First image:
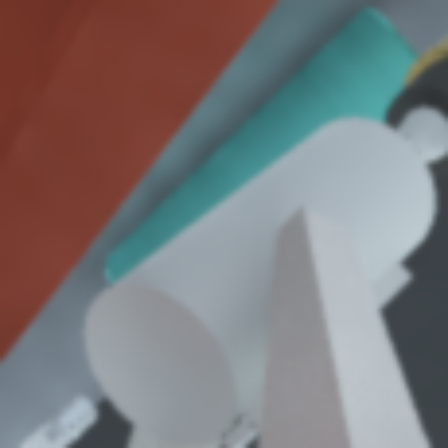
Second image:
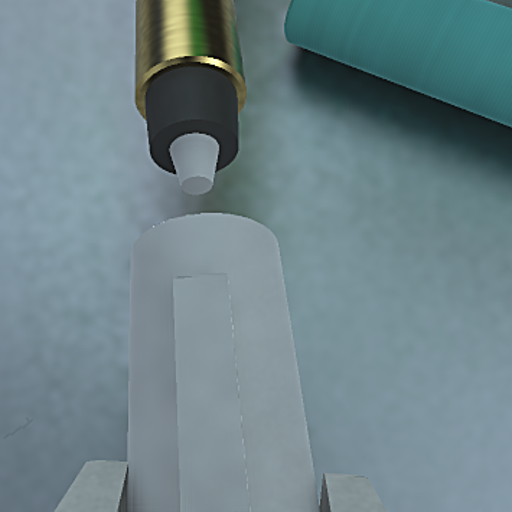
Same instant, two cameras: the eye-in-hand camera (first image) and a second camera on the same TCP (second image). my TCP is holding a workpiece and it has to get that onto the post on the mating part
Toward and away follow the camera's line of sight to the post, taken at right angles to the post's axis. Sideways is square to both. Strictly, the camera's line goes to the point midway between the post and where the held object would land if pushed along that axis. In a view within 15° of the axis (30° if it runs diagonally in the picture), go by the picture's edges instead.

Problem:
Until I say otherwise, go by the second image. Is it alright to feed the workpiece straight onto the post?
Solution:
Yes. It's lined up and straight, so push it straight on.
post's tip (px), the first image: (404, 152)
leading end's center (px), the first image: (366, 189)
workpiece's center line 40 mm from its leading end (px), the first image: (181, 348)
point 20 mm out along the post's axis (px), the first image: (329, 217)
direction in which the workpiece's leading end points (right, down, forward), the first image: [0.57, -0.52, 0.64]
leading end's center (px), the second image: (204, 252)
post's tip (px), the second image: (196, 185)
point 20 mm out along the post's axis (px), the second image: (205, 324)
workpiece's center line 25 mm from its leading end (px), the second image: (220, 469)
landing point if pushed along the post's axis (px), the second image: (199, 184)
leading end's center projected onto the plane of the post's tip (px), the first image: (404, 156)

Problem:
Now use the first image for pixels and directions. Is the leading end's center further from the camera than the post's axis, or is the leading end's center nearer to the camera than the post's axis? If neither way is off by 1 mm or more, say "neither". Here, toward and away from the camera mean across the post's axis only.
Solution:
neither
